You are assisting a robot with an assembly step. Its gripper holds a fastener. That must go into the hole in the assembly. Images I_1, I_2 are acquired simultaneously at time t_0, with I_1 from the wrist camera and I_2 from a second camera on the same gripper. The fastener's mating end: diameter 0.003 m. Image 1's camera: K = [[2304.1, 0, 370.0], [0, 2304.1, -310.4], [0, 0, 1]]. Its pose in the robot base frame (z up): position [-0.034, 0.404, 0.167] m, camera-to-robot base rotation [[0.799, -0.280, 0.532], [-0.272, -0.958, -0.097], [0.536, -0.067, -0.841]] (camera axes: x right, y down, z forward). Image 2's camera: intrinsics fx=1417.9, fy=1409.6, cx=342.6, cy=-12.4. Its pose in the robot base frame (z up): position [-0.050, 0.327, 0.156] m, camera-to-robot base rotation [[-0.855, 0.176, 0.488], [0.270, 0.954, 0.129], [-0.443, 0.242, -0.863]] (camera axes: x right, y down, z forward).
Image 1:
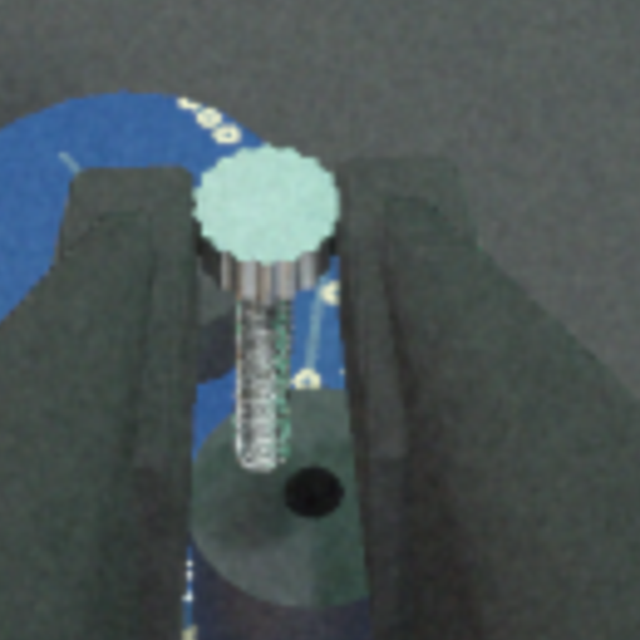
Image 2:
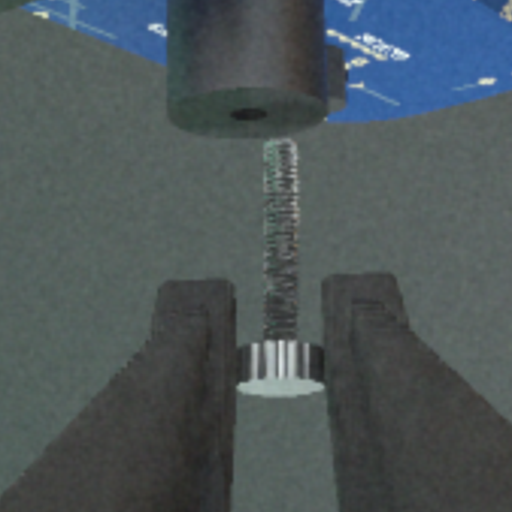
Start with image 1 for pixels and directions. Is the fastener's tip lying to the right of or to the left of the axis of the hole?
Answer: Left
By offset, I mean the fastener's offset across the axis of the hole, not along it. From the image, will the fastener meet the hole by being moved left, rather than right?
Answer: No
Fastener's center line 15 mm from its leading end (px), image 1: [265, 277]
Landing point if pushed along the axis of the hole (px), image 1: [262, 474]
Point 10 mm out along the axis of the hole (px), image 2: [250, 228]
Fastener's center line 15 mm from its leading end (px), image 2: [280, 315]
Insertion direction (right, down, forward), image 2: [-0.05, -0.92, 0.40]
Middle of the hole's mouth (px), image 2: [248, 114]
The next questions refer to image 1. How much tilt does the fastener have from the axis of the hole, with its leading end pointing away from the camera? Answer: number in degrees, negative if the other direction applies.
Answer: 3
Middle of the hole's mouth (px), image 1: [313, 492]
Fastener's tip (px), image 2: [281, 143]
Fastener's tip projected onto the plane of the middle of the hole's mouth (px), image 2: [280, 118]
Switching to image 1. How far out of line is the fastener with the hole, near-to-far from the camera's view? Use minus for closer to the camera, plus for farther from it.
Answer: +1.3 mm
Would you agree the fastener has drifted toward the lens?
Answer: No
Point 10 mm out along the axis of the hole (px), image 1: [311, 374]
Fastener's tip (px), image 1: [261, 448]
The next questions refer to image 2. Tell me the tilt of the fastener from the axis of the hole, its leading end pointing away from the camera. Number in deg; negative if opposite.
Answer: 3
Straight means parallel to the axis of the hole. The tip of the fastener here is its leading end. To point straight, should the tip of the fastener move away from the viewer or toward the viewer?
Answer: toward
